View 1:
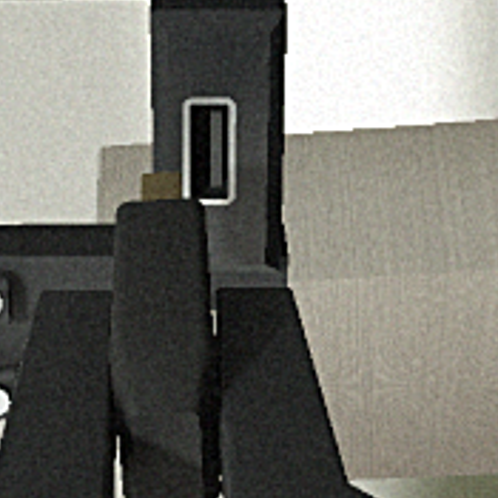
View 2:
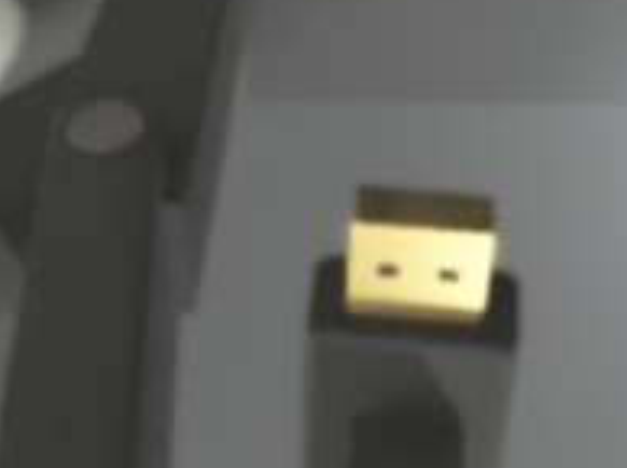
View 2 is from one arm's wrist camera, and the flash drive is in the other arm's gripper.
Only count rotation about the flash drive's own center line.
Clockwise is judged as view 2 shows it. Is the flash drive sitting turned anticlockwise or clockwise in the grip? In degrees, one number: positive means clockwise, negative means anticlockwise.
2

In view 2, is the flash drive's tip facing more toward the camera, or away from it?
toward

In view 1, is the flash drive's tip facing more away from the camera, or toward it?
away
